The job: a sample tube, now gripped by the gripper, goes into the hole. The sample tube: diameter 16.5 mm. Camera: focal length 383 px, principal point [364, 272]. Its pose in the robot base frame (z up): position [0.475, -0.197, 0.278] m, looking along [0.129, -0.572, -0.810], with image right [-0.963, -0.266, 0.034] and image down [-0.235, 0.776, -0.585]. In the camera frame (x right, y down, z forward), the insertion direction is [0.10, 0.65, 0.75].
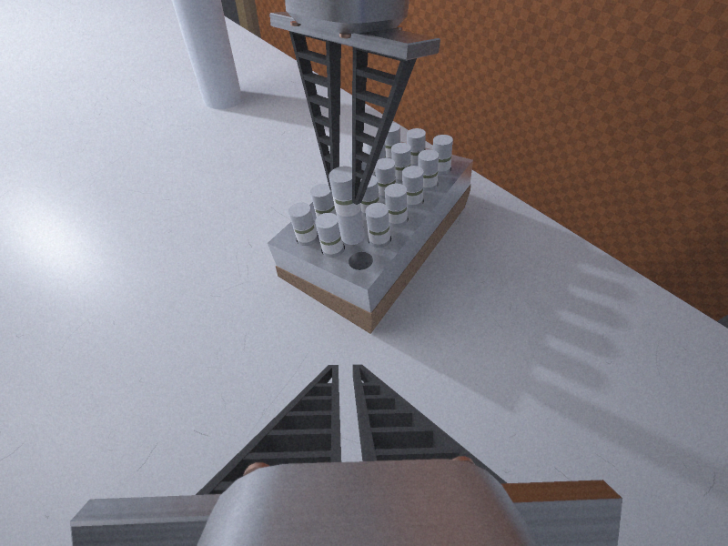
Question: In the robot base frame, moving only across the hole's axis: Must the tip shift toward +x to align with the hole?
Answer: no

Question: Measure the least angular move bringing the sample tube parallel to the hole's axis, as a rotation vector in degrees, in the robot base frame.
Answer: [0, 0, 0]

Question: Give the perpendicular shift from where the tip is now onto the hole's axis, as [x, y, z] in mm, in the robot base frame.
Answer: [-3.6, 1.8, 0.7]

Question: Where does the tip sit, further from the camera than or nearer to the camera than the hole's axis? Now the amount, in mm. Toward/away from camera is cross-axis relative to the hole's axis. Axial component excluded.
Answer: further, 3.1 mm
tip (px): [353, 237]
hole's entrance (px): [360, 260]
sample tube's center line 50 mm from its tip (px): [343, 177]
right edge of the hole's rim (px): [372, 258]
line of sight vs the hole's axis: 43.3°
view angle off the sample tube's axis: 46.8°
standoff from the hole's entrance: 21.6 mm
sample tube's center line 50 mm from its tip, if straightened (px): [343, 177]
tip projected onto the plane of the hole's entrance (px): [356, 258]
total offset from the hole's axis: 4.1 mm
